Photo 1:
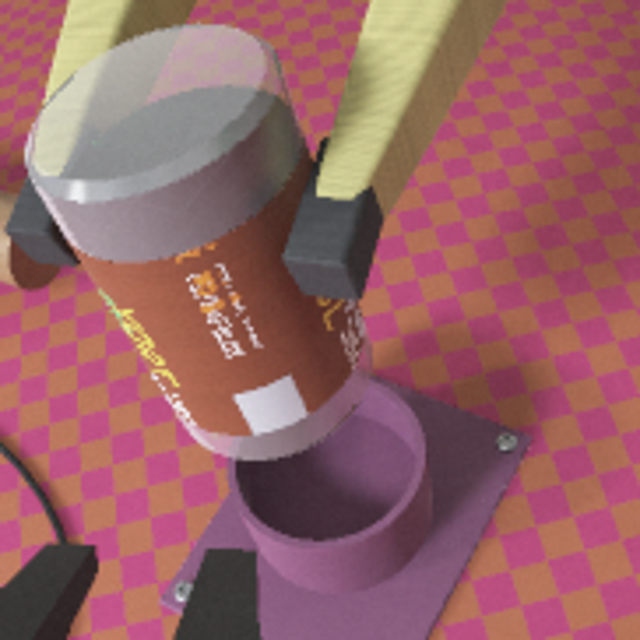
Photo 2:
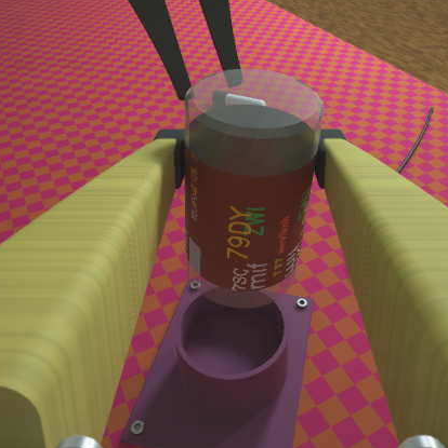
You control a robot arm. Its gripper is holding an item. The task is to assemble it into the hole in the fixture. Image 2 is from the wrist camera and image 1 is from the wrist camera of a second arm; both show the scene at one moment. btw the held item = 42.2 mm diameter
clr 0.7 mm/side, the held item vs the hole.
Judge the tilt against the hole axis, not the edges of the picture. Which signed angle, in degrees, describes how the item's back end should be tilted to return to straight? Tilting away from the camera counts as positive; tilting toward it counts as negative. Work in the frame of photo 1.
-3°
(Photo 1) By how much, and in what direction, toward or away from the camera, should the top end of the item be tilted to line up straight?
3° toward the camera
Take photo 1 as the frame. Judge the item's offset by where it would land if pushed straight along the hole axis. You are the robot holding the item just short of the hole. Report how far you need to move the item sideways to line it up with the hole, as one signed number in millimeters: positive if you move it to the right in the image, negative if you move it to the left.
+5 mm
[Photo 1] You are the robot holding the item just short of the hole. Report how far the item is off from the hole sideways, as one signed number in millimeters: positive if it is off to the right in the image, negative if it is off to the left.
-5 mm
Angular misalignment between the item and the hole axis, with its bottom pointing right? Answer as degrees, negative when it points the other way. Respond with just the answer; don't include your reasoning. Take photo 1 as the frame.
+4
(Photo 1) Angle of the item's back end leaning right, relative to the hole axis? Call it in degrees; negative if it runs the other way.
-4
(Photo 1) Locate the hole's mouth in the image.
[324, 456]
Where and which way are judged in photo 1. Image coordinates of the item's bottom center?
[275, 377]
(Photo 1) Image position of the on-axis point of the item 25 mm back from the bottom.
[238, 299]
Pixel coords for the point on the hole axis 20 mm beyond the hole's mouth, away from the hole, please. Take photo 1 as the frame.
[309, 411]
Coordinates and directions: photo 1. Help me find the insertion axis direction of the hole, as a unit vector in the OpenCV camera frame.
[0.09, 0.52, 0.85]
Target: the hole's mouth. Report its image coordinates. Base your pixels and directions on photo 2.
[232, 325]
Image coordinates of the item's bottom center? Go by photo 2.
[241, 266]
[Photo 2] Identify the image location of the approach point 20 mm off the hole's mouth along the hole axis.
[230, 293]
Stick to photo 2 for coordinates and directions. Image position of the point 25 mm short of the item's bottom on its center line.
[245, 217]
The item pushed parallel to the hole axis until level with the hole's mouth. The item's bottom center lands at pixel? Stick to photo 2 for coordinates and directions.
[243, 322]
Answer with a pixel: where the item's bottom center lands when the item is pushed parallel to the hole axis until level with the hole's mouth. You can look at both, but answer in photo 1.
[304, 458]
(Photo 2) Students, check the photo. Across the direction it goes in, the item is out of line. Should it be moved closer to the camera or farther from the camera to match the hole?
Closer
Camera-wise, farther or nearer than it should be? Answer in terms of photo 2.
Farther
